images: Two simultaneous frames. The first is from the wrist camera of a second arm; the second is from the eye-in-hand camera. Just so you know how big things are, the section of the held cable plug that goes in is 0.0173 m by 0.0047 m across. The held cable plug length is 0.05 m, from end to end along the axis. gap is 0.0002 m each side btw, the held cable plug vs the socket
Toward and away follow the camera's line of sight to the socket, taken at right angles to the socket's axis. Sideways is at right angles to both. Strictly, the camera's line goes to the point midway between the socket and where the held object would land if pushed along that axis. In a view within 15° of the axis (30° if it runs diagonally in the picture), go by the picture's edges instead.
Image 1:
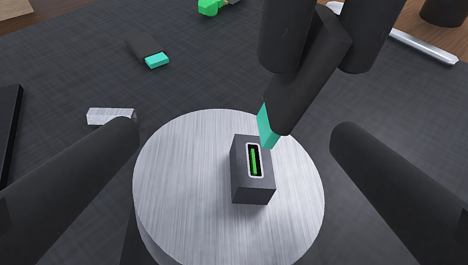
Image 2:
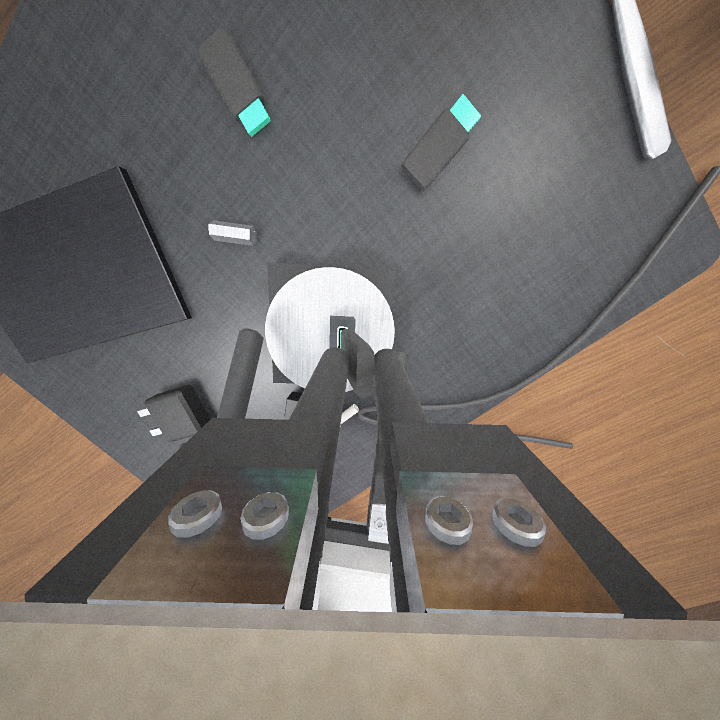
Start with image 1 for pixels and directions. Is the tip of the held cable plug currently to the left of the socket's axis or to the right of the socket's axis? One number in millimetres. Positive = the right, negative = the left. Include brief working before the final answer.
Tip at [263, 132], socket at [254, 159]
Gap along the axis ≈ 16.4 mm
Pushed straight in, it lands at [254, 156]
Its miss has a component of 1.7 px to the left
Scale that way ≈ 2.21 px/mm
Offset = 1.7 / 2.21 = 0.8 mm
=> -0.8

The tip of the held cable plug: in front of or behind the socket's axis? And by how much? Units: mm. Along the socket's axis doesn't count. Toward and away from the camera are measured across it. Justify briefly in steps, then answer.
Image 1: tip at [263, 132], socket at [254, 159]
Image 2: tip at [343, 344], socket at [342, 341]
Let g be the gap along the axis, d the offset away from image 1's camera, and s the offset to the right in image 1
s ≈ -0.8 mm
In image 1 it looks 11.8 mm out along the axis: 0.63 g + 0.77 d = 11.8
In image 2 it looks 2.1 mm out along the axis: 0.24 g - 0.78 d + 0.57 s = 2.1
Solving: g = 16.5 mm, d = 1.8 mm
=> Behind, 1.8 mm

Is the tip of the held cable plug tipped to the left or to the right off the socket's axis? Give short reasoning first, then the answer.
Tip at [263, 132]
50 mm back along its center line: [330, 22]
If it were straight, that would be at [310, 18]
The difference has a component of 20.3 px to the right
At about 3.49 px/mm, that's 20.3 / 3.49 = 5.8 mm
Its tail end leans asin(5.8 / 50) = 7° that way, so its tip points to the left
=> Left

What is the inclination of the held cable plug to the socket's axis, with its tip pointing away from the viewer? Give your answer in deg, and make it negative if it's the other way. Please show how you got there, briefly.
If it were straight, the held cable plug would be seen about 45° from end-on
It's seen about 49° from end-on
Its tail end leans 49 - 45 = 4° away from the viewer, so its tip points toward the viewer
=> -4

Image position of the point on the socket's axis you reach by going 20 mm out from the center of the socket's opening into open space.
[266, 130]

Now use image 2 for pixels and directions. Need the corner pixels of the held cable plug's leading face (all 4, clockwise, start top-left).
[339, 330], [347, 330], [347, 357], [339, 358]

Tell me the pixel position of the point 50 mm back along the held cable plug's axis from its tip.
[365, 373]

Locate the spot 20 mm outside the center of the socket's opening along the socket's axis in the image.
[343, 349]

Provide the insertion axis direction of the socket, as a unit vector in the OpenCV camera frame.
[-0.11, -0.31, 0.94]

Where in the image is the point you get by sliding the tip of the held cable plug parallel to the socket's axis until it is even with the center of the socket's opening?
[342, 338]
